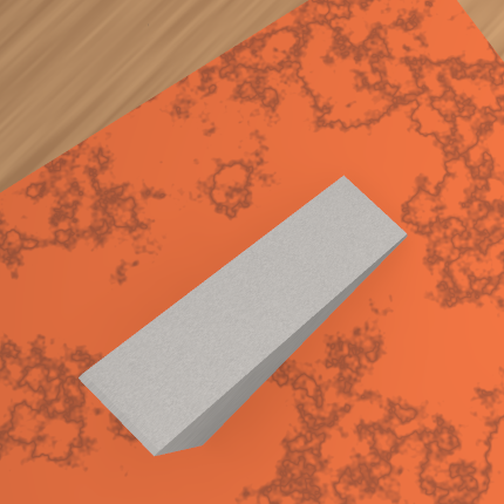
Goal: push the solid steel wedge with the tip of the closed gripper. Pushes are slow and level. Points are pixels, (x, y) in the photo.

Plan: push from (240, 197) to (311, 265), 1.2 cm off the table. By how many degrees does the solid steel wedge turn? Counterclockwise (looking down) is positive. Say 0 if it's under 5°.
-25
